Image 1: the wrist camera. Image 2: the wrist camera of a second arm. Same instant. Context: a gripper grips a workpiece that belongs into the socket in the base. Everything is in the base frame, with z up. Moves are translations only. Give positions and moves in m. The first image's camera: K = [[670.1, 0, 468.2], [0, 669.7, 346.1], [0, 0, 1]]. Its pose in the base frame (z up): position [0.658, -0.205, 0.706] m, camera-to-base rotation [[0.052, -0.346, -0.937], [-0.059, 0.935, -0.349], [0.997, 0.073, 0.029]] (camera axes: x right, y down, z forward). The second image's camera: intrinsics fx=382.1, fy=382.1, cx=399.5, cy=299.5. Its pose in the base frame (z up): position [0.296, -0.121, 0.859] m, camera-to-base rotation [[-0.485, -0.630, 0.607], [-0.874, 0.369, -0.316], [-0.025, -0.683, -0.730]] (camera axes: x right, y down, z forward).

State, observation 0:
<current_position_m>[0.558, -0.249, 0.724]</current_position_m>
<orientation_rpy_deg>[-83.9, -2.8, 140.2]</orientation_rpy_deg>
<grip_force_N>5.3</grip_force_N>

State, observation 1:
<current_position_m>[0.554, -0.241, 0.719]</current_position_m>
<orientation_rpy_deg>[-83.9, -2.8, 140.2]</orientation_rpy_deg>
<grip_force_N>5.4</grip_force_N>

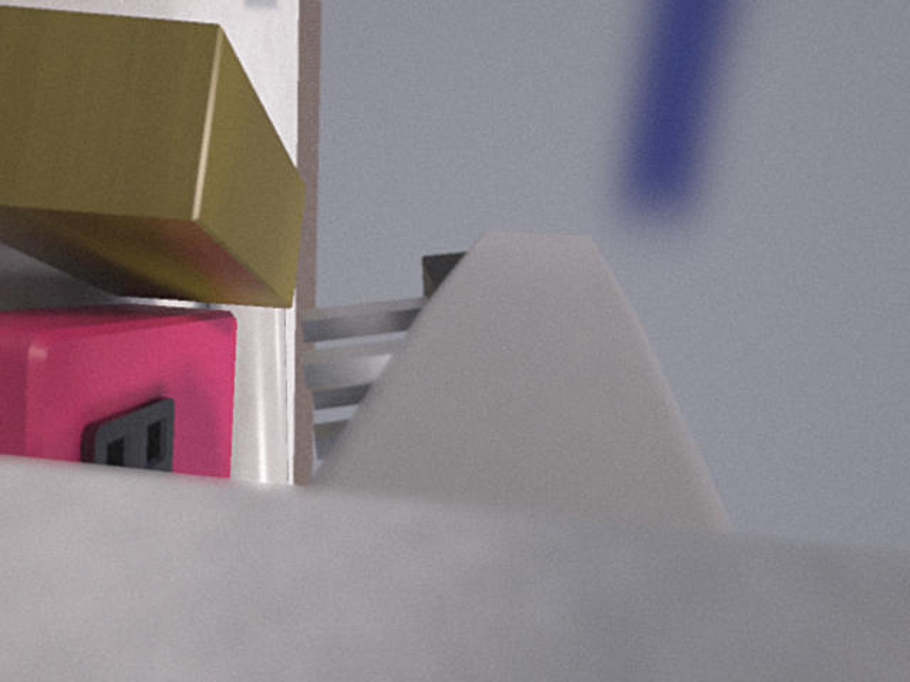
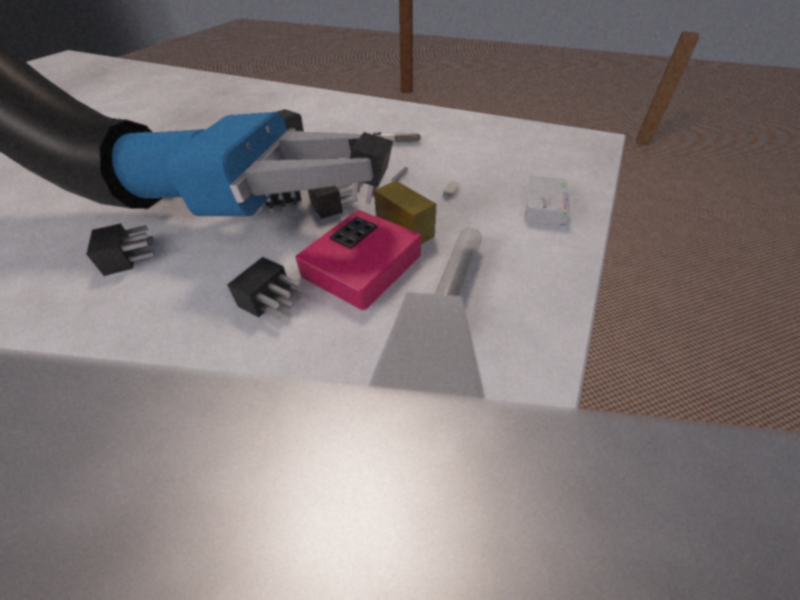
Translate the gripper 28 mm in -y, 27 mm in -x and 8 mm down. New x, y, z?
[0.527, -0.269, 0.711]

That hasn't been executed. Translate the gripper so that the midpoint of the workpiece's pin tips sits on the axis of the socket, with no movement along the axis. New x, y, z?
[0.545, -0.224, 0.719]
